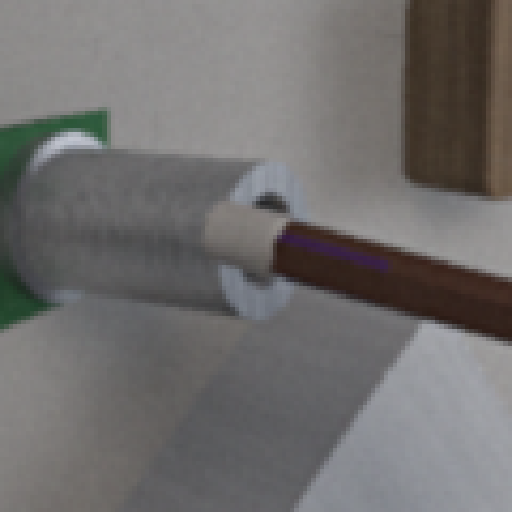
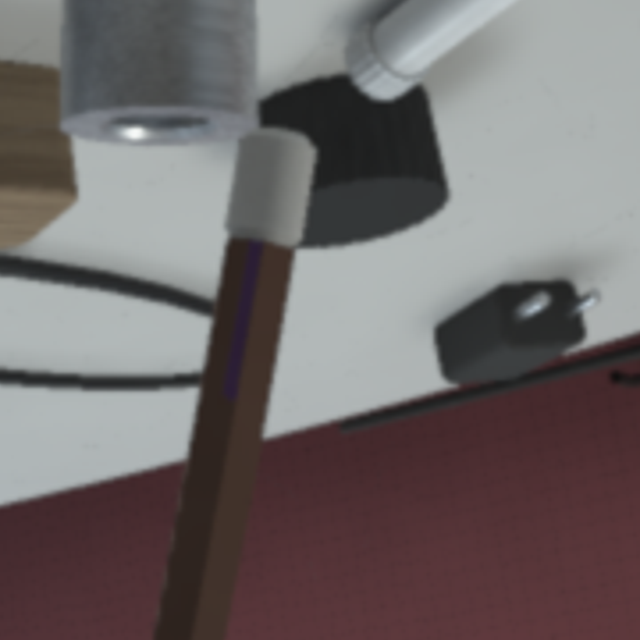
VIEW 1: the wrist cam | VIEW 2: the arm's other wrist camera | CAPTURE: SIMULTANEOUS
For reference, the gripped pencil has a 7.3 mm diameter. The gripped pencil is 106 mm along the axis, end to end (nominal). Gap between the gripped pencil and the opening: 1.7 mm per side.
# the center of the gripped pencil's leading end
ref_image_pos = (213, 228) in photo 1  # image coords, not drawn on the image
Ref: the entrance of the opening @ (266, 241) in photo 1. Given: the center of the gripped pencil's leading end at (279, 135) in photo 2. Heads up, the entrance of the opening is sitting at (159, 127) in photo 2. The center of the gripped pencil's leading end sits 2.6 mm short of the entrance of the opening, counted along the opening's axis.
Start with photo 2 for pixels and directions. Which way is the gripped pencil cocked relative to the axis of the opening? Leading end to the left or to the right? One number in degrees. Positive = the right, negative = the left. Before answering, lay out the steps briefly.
Leading end at (279, 135)
30 mm back along its center line: (223, 451)
If it were straight, that would be at (282, 455)
The difference has a component of 58.7 px to the left
At about 10.85 px/mm, that's 58.7 / 10.85 = 5.4 mm
Its rear end leans asin(5.4 / 30) = 10° that way, so its leading end points to the right
Answer: 10
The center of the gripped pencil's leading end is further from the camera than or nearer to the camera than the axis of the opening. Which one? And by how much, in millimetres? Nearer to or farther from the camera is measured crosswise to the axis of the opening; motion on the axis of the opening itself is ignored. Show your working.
Photo 2: leading end at (279, 135), opening at (159, 127)
Photo 1: leading end at (213, 228), opening at (266, 241)
Let g be the gap along the axis, d the offset away from photo 2's camera, and s the offset to the right in photo 2
s ≈ 11.7 mm
In photo 2 it looks 0.7 mm out along the axis: 0.98 g + 0.2 d - 0.01 s = 0.7
In photo 1 it looks -0.7 mm across the axis (down is positive): -0.78 d - 0.63 s = -0.7
Solving: g = 2.6 mm, d = -8.6 mm
Answer: 8.6 mm nearer
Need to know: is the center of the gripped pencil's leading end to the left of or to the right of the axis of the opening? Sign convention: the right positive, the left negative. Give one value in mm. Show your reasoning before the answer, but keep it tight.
Leading end at (279, 135), opening at (159, 127)
Gap along the axis ≈ 2.6 mm
Pushed straight in, it lands at (278, 108)
Its miss has a component of 119.6 px to the right
Scale that way ≈ 10.22 px/mm
Offset = 119.6 / 10.22 = 11.7 mm
Answer: 11.7
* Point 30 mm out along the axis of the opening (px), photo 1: (464, 266)
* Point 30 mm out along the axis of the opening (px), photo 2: (159, 426)
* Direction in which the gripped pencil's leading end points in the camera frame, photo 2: [0.18, -0.97, 0.14]
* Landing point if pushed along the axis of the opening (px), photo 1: (197, 226)
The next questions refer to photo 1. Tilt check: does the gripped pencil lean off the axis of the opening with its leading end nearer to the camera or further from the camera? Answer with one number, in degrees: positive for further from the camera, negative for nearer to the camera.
-8
